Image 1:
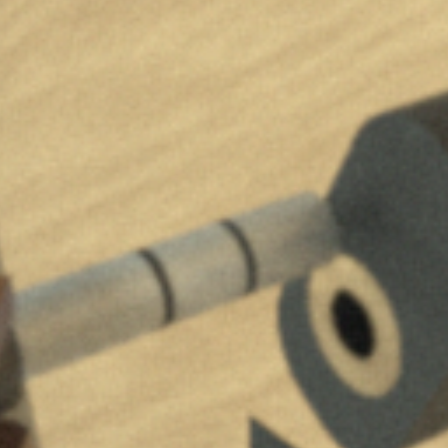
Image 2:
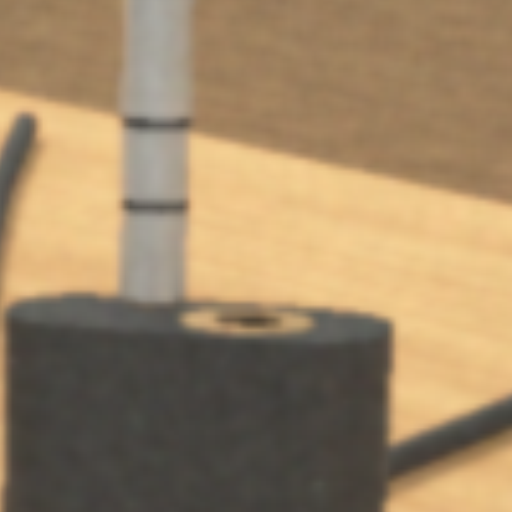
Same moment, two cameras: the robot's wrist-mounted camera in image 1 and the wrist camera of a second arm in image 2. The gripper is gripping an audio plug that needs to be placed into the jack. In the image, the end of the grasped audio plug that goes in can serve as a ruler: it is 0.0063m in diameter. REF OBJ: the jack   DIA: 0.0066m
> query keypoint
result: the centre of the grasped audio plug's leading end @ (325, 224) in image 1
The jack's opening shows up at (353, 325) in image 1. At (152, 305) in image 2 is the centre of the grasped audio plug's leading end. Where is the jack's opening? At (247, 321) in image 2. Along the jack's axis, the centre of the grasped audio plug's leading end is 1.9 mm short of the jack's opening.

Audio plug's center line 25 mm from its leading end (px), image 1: (53, 324)
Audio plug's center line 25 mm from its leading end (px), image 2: (157, 31)
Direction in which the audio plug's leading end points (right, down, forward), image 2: [-0.04, 0.96, 0.28]
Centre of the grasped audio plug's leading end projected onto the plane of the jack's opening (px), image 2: (151, 326)
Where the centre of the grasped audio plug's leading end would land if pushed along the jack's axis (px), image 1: (343, 217)
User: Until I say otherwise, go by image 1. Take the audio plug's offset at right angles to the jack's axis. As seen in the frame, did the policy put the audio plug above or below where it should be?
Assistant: Above
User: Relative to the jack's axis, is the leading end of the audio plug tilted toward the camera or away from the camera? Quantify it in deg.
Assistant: 0.0 degrees
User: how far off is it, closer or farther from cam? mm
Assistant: closer, 5 mm
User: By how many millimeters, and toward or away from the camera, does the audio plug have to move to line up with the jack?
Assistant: 5 mm away from the camera.
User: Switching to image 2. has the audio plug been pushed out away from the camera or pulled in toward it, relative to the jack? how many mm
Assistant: pulled in toward the camera, 4 mm
